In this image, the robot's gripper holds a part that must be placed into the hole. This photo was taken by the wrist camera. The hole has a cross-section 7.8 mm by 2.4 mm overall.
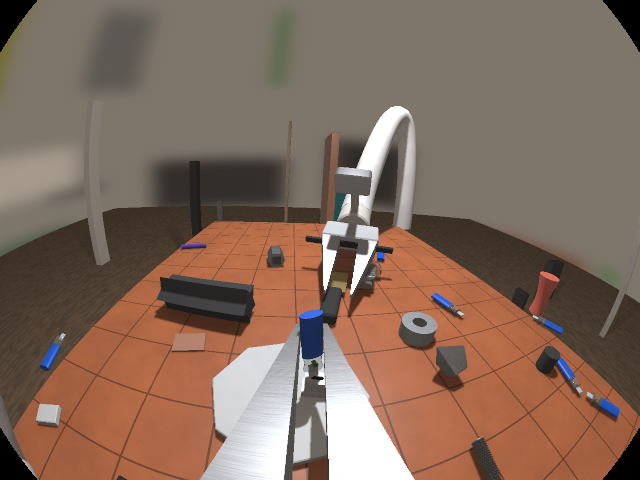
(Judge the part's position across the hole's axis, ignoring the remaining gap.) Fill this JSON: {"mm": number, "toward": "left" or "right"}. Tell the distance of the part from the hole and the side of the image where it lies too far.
{"mm": 3, "toward": "left"}

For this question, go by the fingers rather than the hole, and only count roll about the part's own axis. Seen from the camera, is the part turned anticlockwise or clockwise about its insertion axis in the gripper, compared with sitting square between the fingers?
Anticlockwise

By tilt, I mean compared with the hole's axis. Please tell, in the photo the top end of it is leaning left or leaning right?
left

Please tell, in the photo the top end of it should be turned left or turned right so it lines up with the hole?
right

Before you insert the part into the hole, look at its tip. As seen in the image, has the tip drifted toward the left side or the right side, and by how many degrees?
The right side, 4 degrees

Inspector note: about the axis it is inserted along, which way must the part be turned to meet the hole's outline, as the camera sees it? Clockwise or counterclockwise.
clockwise

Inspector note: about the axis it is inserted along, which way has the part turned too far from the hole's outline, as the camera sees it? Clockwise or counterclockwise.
counterclockwise

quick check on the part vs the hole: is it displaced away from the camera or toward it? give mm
away from the camera, 2 mm
